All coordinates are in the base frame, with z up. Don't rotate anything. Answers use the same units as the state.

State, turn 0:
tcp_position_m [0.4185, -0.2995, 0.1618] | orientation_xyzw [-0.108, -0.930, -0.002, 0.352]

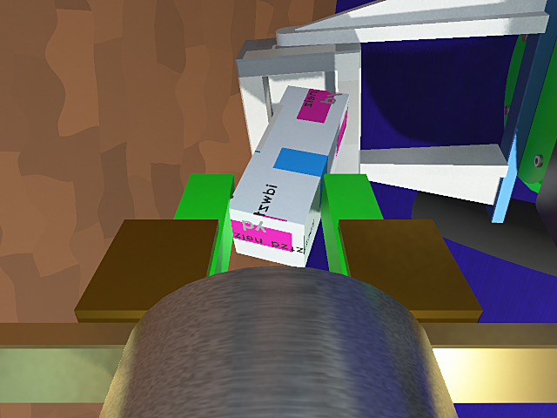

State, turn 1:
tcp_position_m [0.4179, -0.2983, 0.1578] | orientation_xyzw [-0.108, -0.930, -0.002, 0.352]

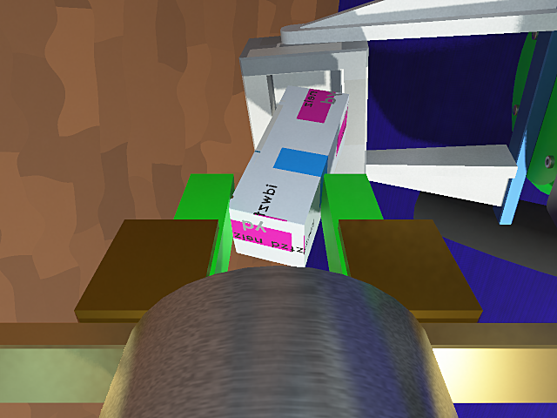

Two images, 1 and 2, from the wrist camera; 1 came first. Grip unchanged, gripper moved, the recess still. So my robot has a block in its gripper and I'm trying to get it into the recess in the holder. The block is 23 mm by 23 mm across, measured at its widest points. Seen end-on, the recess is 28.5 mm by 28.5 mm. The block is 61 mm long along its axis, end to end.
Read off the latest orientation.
[-0.108, -0.930, -0.002, 0.352]
